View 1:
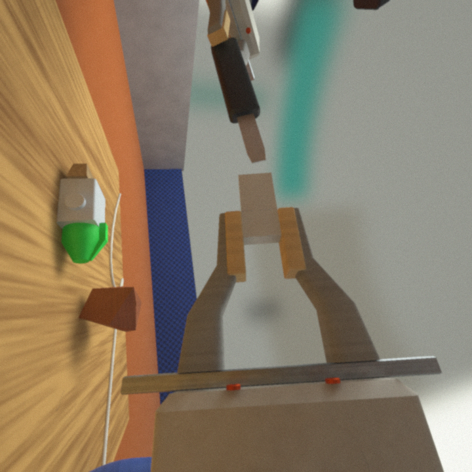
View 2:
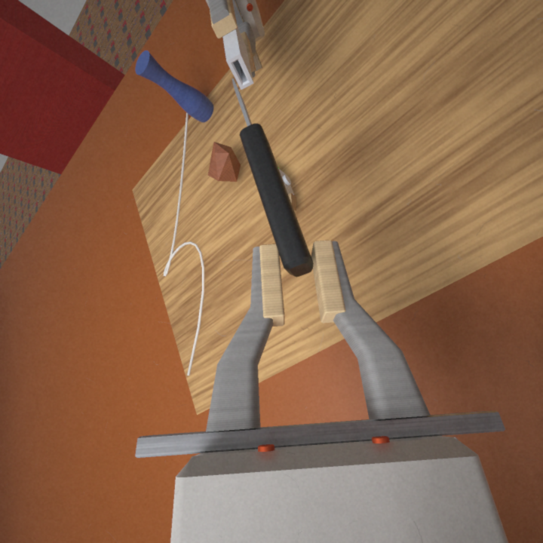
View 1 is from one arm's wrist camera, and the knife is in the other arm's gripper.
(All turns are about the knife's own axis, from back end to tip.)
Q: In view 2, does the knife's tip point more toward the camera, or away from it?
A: Away

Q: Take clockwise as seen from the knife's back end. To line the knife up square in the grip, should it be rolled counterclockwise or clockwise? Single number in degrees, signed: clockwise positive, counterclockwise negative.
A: 15
